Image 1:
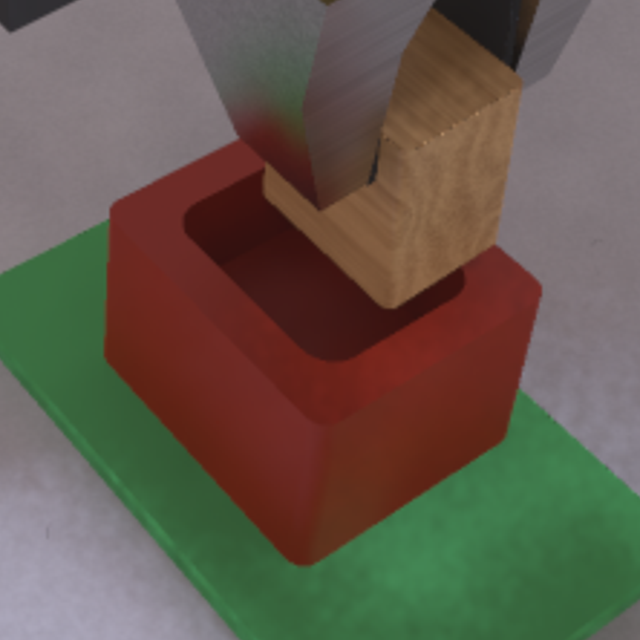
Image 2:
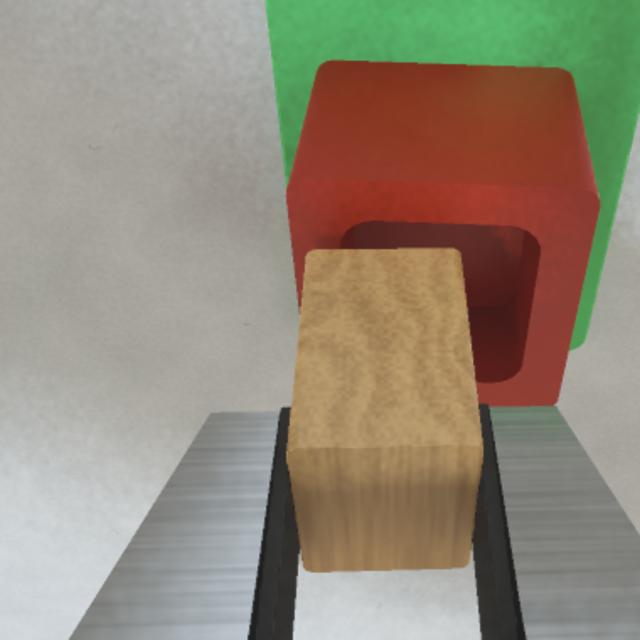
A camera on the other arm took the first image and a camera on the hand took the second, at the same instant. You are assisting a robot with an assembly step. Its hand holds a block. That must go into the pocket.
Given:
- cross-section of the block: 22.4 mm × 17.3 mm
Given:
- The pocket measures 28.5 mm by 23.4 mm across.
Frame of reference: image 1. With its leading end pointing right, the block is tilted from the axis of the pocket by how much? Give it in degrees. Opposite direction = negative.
+2

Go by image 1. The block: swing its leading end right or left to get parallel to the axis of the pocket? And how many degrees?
Left, 2°

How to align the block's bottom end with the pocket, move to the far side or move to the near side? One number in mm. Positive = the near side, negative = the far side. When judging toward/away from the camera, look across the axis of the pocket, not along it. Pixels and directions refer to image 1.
+3

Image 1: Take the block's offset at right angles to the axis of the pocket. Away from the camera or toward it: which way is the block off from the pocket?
away

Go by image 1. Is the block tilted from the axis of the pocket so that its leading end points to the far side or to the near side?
Far side

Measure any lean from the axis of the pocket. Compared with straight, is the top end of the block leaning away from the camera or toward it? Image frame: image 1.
Toward

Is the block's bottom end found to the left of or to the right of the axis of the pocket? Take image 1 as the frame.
Right
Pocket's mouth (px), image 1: (322, 249)
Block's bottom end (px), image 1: (378, 215)
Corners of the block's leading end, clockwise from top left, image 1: (259, 191), (370, 127), (501, 240), (387, 312)
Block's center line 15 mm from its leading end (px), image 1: (387, 126)
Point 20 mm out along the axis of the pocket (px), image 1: (339, 124)
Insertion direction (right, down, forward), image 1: [-0.02, 0.78, 0.63]
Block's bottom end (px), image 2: (384, 317)
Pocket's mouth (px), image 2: (437, 309)
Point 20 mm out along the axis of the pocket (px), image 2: (434, 447)
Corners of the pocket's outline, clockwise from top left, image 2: (338, 219), (545, 226), (519, 384), (348, 377)
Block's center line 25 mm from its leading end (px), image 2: (386, 508)
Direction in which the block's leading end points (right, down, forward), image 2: [-0.04, -0.65, 0.76]
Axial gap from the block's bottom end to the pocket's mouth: 4 mm
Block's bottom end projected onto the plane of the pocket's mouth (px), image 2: (386, 295)
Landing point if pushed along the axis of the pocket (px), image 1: (374, 237)

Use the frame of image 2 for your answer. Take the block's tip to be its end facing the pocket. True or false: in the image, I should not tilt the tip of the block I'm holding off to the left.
True
